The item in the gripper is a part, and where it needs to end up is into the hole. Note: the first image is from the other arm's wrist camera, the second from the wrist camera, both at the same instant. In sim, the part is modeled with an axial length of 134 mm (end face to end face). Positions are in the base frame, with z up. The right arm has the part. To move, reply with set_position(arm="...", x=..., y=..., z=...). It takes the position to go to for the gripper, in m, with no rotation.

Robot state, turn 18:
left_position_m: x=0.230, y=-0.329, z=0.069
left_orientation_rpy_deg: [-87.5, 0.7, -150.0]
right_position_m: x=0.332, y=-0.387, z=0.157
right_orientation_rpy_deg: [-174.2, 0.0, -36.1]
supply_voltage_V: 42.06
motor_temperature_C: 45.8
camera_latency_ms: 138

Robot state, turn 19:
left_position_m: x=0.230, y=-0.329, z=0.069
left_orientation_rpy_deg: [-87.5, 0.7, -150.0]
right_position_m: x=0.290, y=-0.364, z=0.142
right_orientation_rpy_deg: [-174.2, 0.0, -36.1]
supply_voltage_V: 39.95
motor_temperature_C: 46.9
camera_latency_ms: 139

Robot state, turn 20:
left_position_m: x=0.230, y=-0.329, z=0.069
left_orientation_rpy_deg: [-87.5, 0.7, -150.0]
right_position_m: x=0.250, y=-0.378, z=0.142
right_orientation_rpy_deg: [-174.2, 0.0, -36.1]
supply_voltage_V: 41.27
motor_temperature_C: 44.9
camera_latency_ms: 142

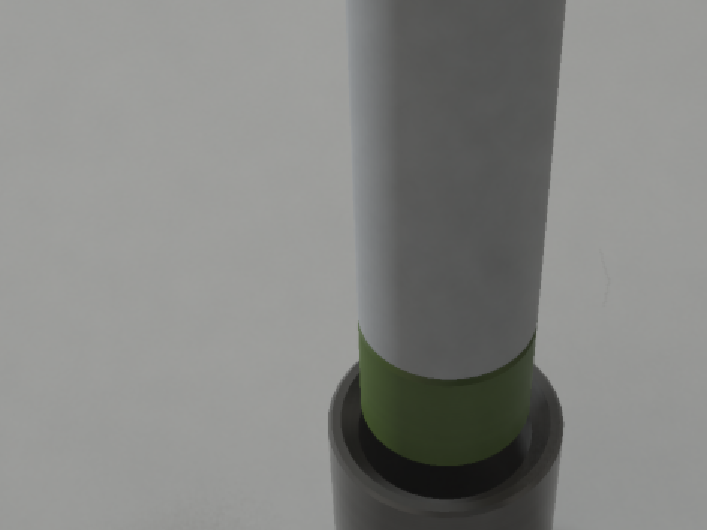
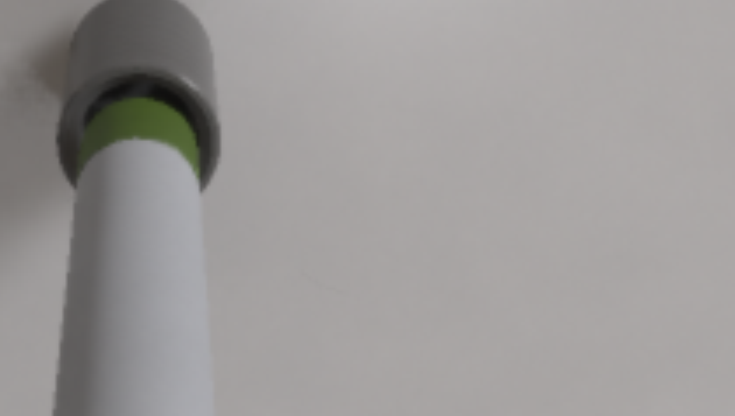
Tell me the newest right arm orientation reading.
[-174.2, 0.0, -36.1]

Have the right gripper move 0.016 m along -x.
set_position(arm="right", x=0.234, y=-0.378, z=0.142)

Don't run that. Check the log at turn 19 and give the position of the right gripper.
x=0.290, y=-0.364, z=0.142

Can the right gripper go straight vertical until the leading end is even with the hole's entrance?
set_position(arm="right", x=0.250, y=-0.378, z=0.140)
